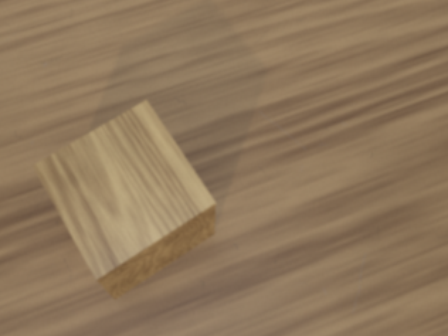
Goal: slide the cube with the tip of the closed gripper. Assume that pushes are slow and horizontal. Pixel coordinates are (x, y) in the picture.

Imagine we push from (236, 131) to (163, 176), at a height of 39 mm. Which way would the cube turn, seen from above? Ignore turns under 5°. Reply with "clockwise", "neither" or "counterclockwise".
neither

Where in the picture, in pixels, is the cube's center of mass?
(130, 202)
